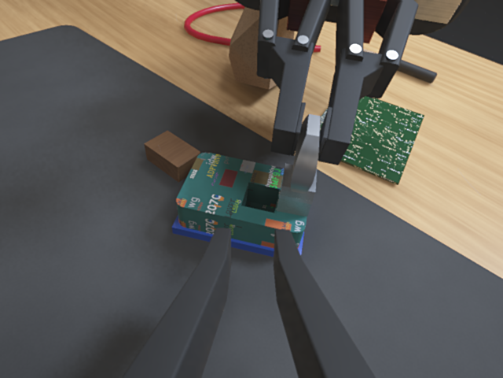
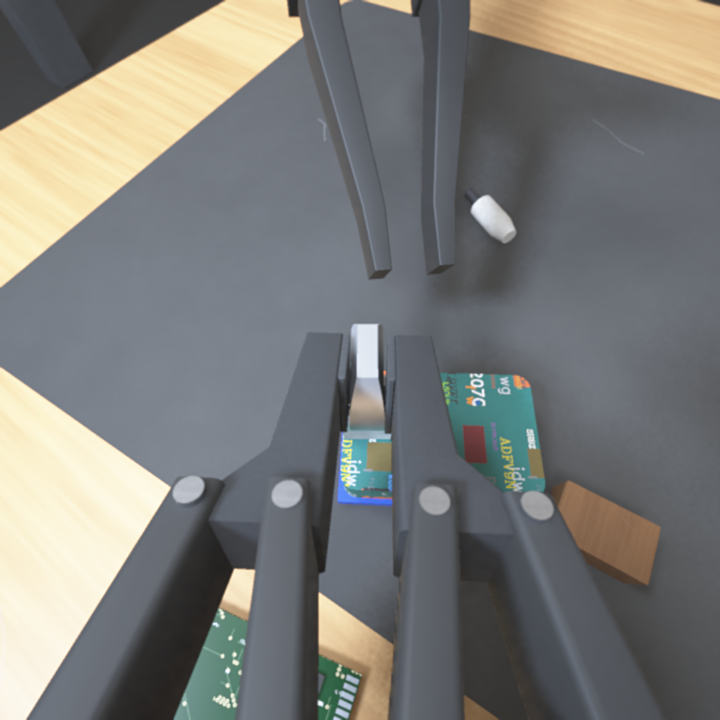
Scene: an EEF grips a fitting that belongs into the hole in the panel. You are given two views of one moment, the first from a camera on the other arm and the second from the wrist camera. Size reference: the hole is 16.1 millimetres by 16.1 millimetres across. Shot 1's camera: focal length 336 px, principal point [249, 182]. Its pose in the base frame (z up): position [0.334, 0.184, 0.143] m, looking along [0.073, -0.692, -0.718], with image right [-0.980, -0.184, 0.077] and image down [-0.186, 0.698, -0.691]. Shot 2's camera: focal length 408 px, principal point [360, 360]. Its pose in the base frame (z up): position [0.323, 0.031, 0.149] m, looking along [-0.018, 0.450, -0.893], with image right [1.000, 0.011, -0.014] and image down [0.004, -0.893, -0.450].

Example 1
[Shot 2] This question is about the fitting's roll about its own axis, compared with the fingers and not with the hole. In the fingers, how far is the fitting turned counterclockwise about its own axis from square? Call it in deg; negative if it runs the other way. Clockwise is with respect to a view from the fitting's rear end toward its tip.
+2
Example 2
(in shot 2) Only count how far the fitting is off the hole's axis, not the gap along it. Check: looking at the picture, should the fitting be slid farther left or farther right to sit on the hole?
Farther right
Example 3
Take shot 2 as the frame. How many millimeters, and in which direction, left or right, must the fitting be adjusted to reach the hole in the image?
16 mm, right
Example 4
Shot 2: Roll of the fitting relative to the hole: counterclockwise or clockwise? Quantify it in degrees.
counterclockwise, 2°
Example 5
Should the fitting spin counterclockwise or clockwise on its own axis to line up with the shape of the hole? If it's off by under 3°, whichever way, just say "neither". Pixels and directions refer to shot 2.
neither
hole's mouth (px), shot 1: [260, 197]
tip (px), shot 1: [293, 202]
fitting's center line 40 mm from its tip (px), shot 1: [310, 137]
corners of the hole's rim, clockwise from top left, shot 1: [248, 182], [279, 188], [274, 213], [241, 205]
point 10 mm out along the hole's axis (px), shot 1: [263, 182]
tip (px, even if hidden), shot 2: [367, 417]
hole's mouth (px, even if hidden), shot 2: [415, 417]
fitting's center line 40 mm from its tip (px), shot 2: [367, 362]
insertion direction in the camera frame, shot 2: [0.01, 0.45, 0.89]
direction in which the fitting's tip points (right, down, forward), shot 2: [0.01, 0.45, 0.89]
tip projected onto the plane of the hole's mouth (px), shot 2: [367, 417]
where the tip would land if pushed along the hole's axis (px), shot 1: [293, 203]
